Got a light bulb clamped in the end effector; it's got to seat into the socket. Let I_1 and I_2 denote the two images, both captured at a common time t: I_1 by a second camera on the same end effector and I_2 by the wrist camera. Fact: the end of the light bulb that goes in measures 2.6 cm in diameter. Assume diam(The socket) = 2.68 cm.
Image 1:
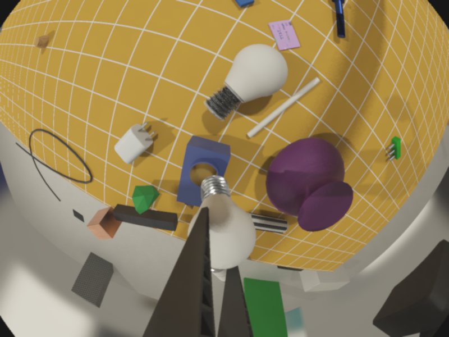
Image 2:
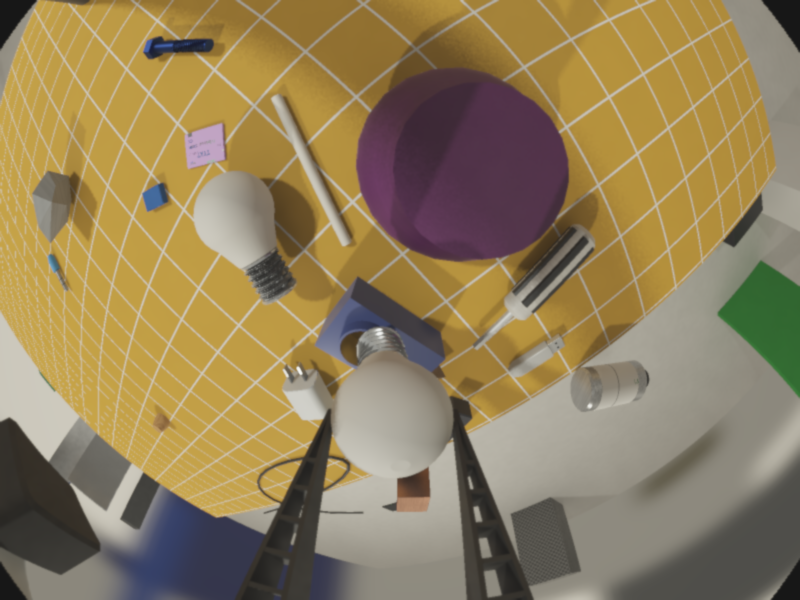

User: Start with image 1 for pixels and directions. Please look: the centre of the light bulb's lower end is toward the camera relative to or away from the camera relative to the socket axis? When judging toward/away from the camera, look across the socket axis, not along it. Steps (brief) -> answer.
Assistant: Image 1: leading end at [214, 185], socket at [203, 175]
Image 2: leading end at [380, 346], socket at [362, 350]
Let g be the gap along the axis, d the offset away from image 1's camera, and s the offset to the right in image 1
s ≈ 11.6 mm
In image 1 it looks 6.7 mm out along the axis: 0.53 g + 0.85 d - 0.06 s = 6.7
In image 2 it looks 9.1 mm across the axis (right is positive): 0.94 d + 0.33 s = 9.1
Solving: g = 5.0 mm, d = 5.6 mm
So: Away
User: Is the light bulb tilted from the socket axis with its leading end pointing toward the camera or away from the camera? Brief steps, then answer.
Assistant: Leading end at [214, 185]
50 mm back along its center line: [220, 229]
If it were straight, that would be at [210, 225]
The difference has a component of 3.3 px away from the camera
At about 0.91 px/mm, that's 3.3 / 0.91 = 3.6 mm
Its tail end leans asin(3.6 / 50) = 4° that way, so its leading end points toward the camera
So: Toward
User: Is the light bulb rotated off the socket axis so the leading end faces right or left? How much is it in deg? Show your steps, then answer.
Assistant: Leading end at [214, 185]
50 mm back along its center line: [220, 229]
If it were straight, that would be at [210, 225]
The difference has a component of 11.7 px right
At about 1.4 px/mm, that's 11.7 / 1.4 = 8.4 mm
Its tail end leans asin(8.4 / 50) = 10° that way, so its leading end points left
So: Left, 10 degrees
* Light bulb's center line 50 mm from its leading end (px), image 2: [390, 408]
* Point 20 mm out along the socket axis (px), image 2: [358, 373]
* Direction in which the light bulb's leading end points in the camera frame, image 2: [-0.14, -0.39, 0.91]
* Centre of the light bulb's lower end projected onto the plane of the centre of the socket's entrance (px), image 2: [380, 340]
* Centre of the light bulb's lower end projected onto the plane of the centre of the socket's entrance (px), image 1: [214, 182]
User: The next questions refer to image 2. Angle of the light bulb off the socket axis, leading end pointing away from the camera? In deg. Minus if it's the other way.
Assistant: 7
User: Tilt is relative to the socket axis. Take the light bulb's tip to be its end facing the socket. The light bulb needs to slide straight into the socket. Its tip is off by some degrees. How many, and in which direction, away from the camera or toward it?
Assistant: 7 degrees, away from the camera.
